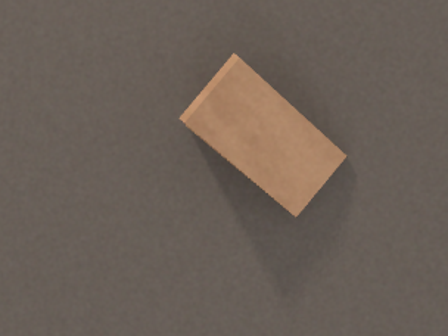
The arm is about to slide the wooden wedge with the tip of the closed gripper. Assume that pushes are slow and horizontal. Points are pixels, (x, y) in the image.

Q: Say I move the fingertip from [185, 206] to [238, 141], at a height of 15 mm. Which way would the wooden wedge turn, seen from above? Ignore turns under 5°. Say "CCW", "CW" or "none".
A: none
